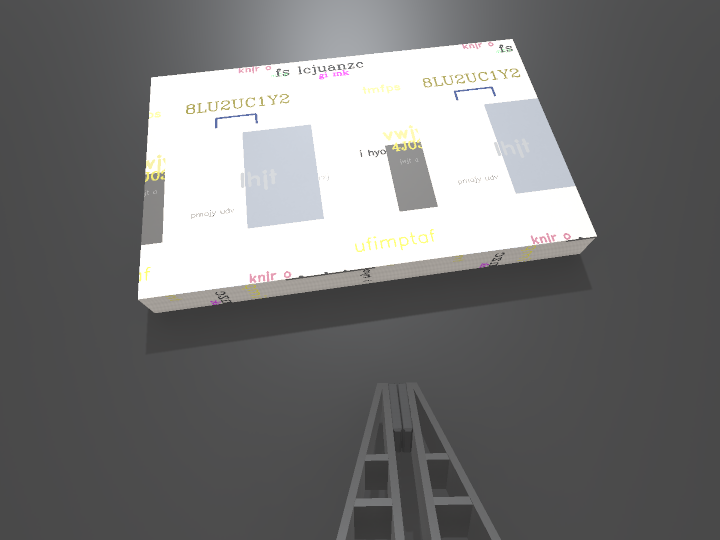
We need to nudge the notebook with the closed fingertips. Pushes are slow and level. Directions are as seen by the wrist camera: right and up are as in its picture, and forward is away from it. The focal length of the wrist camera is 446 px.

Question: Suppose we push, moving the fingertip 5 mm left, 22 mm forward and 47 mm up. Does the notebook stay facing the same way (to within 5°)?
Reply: Yes.
